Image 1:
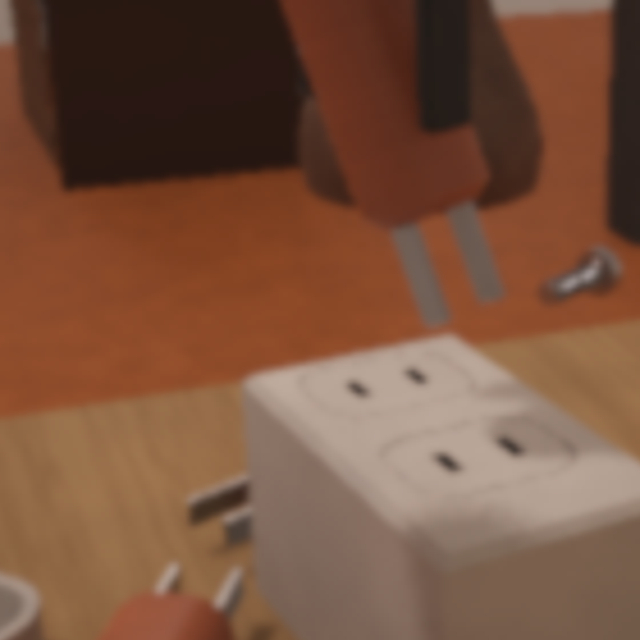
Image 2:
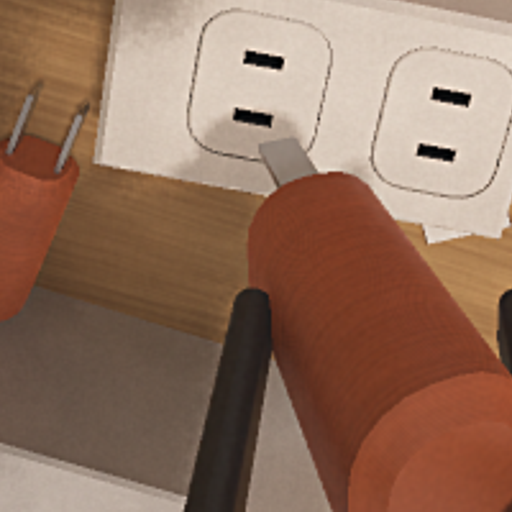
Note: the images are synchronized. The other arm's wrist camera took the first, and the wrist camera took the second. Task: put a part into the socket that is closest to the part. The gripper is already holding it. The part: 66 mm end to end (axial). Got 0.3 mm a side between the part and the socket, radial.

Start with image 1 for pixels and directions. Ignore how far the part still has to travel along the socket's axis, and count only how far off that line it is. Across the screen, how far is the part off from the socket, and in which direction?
2 mm to the left
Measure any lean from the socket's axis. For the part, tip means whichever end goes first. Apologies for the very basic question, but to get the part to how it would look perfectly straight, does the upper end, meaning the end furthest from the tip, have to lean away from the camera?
No
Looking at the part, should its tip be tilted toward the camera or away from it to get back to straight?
away
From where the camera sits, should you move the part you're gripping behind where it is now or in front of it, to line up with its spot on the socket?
In front
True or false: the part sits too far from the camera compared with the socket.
True
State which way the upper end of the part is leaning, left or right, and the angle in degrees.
Left, 19 degrees
